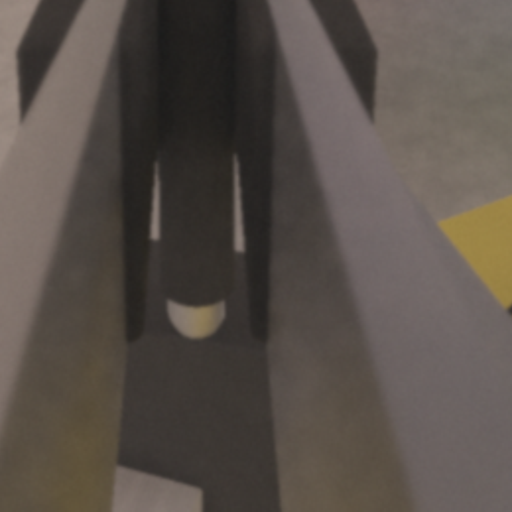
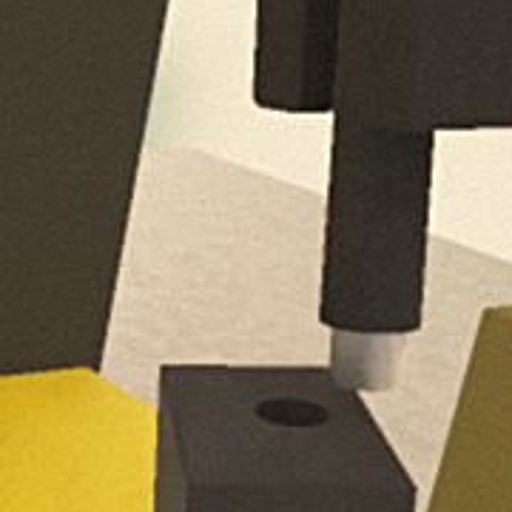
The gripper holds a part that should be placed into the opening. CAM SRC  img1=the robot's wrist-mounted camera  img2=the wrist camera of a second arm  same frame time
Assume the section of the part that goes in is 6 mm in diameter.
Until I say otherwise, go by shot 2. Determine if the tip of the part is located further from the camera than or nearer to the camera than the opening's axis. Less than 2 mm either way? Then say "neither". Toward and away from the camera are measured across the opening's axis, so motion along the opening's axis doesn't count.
further
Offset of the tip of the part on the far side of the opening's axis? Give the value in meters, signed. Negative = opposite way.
0.003
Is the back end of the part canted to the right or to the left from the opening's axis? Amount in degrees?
left, 1°
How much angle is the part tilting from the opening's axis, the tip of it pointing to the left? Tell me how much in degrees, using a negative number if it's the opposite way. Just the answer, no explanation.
-1
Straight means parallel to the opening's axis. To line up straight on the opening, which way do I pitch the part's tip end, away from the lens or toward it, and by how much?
Away from the lens, 4°
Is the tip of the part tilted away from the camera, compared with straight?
No
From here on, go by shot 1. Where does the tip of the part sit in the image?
[196, 322]
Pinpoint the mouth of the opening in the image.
[201, 298]
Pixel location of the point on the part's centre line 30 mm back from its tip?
[196, 65]
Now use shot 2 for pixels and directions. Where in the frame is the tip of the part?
[365, 383]
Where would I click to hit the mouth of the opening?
[291, 412]
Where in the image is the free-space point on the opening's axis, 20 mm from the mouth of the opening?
[310, 169]
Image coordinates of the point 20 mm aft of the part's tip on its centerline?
[382, 137]
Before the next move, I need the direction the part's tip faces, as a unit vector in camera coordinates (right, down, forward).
[-0.01, 0.97, 0.25]
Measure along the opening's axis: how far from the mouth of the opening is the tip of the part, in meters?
0.002 m
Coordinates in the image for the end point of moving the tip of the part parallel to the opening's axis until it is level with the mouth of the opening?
[362, 405]
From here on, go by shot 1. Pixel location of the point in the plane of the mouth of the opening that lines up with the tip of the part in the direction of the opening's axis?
[198, 337]
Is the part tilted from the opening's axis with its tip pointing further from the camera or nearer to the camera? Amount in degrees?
further, 1°
